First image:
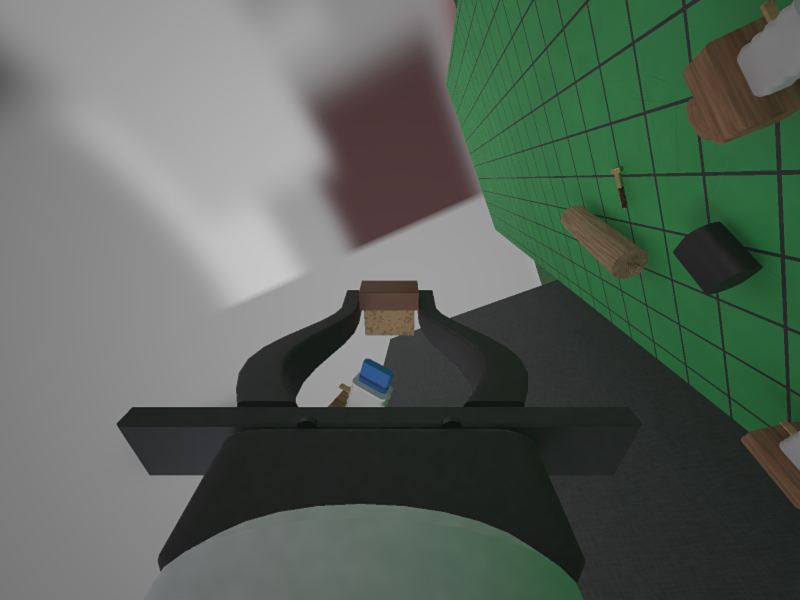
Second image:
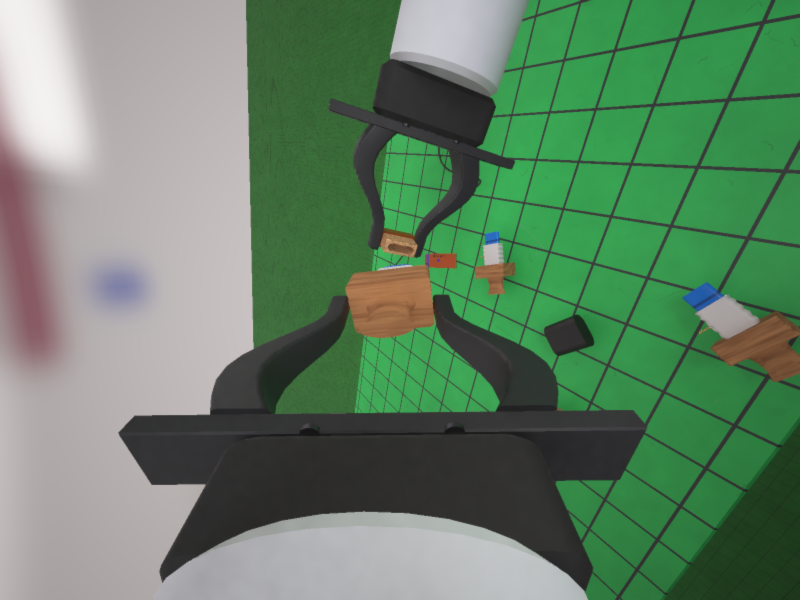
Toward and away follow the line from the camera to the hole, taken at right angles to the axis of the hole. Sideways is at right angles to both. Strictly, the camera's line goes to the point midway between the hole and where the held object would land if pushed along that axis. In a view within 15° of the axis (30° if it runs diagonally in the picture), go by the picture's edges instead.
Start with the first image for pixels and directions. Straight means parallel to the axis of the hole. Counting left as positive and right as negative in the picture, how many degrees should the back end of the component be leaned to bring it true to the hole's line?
-16°

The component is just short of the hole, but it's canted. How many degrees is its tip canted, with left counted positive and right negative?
-16°

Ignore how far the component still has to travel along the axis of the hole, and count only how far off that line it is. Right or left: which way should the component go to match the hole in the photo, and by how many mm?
Right, 6.4 mm

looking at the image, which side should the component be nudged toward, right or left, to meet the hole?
right

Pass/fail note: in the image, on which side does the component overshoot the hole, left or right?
Left

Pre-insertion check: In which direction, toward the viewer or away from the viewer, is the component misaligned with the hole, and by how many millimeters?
Away from the viewer, 5.1 mm

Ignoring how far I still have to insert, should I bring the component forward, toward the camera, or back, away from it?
I should bring it forward.

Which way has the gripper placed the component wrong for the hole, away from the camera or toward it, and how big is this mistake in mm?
Away from the camera, 5.1 mm.
